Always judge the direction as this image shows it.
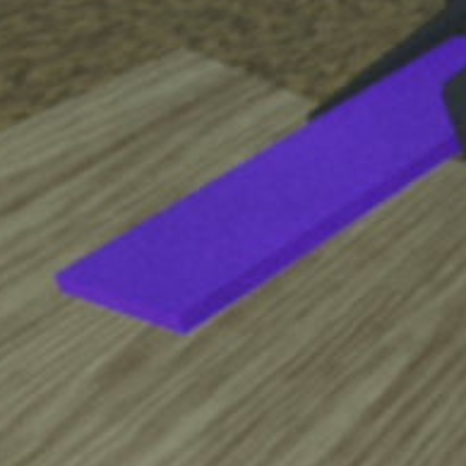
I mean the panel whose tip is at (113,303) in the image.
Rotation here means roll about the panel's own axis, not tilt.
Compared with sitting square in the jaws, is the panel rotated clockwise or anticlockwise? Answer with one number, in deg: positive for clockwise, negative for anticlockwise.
+14

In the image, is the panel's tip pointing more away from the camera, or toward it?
toward
